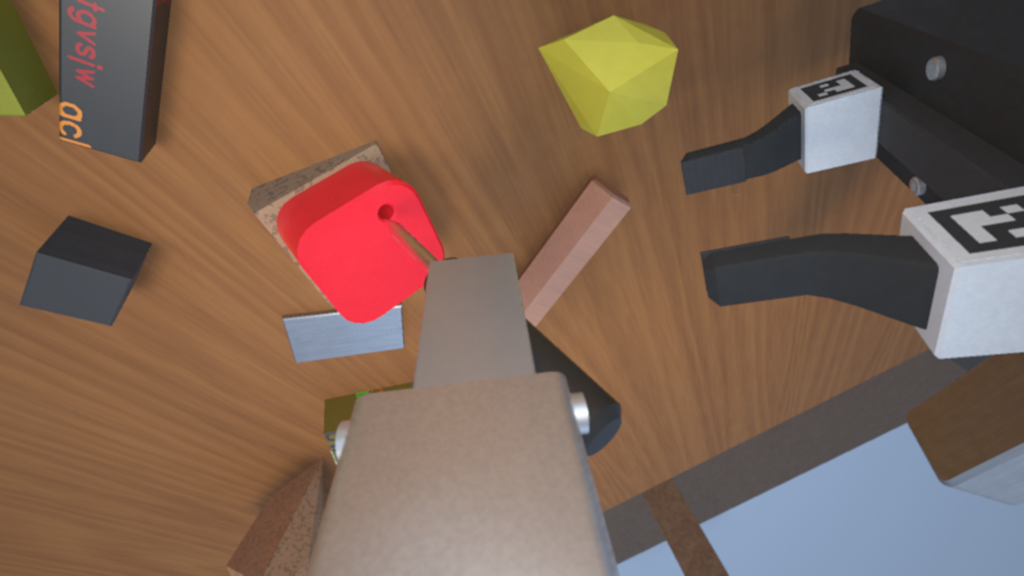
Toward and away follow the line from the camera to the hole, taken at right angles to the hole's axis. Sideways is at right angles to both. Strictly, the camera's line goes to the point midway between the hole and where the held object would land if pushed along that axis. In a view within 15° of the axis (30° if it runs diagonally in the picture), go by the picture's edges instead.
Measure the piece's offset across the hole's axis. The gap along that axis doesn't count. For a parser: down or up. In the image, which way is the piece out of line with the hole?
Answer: down

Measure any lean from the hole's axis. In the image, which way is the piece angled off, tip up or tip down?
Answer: Tip up

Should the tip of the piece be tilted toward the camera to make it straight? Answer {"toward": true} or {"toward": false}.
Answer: {"toward": false}

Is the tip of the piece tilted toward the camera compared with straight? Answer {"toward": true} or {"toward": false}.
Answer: {"toward": true}

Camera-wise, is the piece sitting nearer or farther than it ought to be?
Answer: nearer

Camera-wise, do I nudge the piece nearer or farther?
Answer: farther
